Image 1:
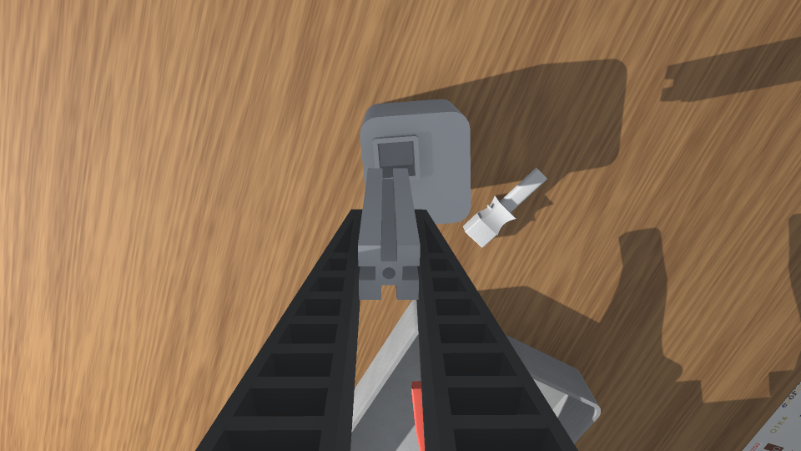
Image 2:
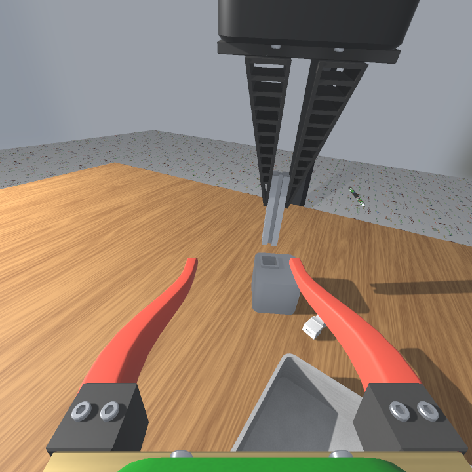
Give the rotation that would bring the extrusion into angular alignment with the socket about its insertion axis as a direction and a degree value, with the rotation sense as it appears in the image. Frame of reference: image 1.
anticlockwise 5 deg
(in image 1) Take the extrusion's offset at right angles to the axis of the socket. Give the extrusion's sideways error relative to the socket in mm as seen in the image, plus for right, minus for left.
-4.0 mm
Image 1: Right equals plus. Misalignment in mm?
-4.0 mm
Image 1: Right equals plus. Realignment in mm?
4.0 mm
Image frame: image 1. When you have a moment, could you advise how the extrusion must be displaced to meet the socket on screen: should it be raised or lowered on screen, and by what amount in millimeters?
Raised, 3.9 mm
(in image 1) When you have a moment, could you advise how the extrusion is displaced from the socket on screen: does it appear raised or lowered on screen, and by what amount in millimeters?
Lowered, 3.9 mm
